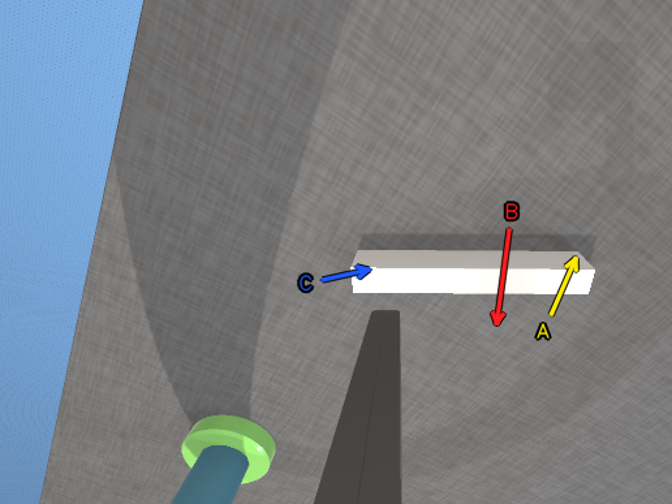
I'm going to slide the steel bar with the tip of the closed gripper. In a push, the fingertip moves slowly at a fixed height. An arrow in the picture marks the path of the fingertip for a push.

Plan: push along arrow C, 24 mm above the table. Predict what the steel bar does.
It slides along with almost no turn.
